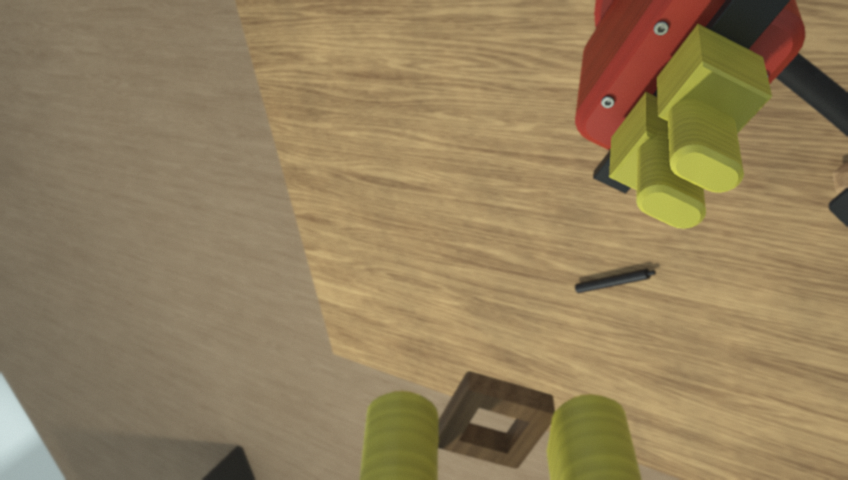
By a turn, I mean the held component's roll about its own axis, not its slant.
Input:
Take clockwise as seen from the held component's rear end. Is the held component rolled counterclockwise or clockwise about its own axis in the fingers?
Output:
clockwise
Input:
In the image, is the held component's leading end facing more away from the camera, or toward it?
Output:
away
